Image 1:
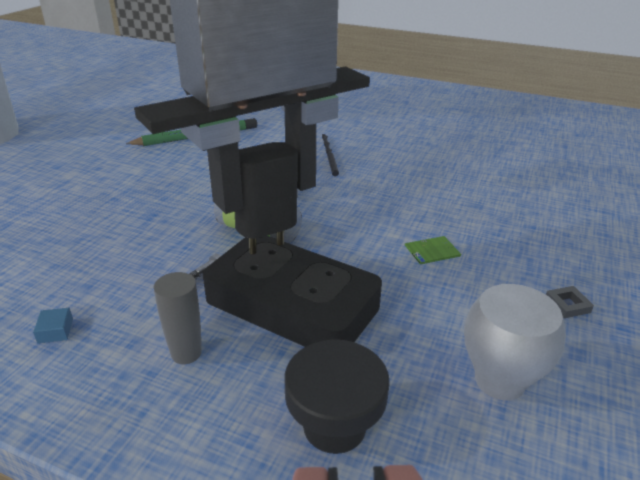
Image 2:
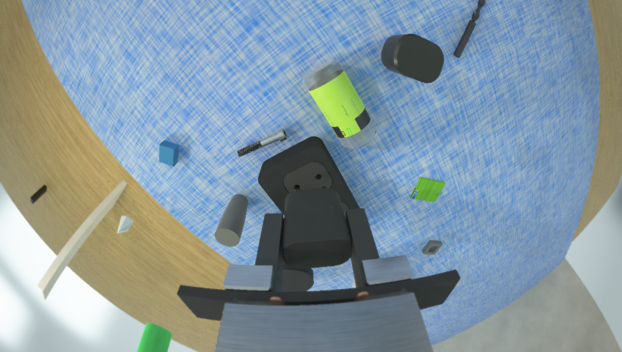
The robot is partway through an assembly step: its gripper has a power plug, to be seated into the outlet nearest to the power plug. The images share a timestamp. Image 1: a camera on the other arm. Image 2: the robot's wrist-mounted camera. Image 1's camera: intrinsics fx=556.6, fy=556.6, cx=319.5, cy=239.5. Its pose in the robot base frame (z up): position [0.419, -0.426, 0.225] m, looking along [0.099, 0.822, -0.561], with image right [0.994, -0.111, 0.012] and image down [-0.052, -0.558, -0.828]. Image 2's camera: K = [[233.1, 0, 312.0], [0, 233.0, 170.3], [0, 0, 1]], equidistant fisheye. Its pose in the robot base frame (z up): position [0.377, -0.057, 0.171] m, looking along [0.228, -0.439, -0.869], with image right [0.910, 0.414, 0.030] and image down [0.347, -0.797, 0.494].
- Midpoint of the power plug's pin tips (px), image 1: (266, 248)
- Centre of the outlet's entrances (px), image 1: (263, 259)
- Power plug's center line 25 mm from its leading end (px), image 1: (266, 213)
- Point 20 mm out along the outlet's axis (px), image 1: (262, 232)
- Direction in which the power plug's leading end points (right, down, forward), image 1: [-0.03, 0.85, 0.53]
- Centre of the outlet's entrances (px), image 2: (307, 182)
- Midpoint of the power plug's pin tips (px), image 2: (310, 189)
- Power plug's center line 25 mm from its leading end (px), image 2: (313, 210)
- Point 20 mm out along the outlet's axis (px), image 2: (308, 197)
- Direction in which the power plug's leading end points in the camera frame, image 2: [-0.06, -0.48, 0.88]
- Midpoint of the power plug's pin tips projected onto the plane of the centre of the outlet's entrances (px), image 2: (310, 183)
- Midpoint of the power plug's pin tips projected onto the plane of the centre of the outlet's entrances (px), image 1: (267, 259)
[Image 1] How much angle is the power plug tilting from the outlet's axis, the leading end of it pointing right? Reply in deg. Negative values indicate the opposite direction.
-1
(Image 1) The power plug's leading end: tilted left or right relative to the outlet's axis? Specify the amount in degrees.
Left, 1°
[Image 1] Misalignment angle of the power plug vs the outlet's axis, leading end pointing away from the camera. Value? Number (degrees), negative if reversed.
-2
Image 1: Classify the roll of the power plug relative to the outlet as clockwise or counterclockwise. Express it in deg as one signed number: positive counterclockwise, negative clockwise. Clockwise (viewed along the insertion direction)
-26
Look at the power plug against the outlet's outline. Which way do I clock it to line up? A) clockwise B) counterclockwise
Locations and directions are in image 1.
B
